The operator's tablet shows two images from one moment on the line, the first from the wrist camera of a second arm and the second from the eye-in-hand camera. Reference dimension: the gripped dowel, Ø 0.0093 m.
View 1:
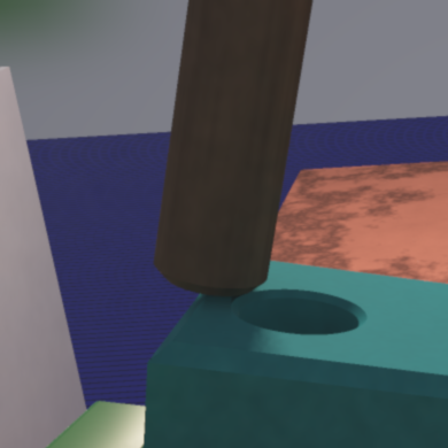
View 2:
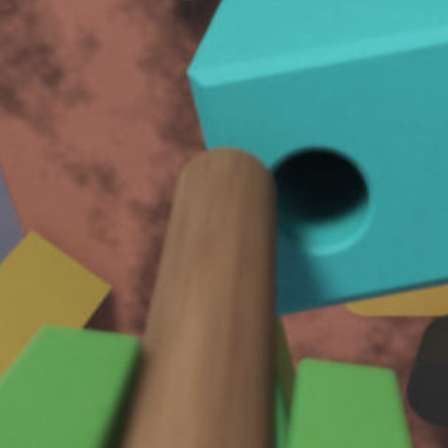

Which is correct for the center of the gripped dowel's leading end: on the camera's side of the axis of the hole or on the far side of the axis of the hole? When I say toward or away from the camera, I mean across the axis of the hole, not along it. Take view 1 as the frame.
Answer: far side
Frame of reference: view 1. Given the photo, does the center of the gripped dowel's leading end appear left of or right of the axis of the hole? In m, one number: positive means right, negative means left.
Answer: -0.007
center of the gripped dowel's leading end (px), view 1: (209, 281)
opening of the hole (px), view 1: (299, 310)
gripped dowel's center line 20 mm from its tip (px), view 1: (244, 43)
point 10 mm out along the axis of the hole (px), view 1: (310, 193)
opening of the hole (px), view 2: (317, 201)
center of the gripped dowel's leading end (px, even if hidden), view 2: (226, 191)
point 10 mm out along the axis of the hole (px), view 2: (312, 239)
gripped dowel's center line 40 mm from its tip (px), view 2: (208, 367)
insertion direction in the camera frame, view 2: [-0.09, -0.35, 0.93]
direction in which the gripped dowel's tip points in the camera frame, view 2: [-0.16, -0.32, 0.93]
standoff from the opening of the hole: 0.001 m
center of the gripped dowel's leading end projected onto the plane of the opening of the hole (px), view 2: (227, 189)
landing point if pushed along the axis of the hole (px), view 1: (209, 288)
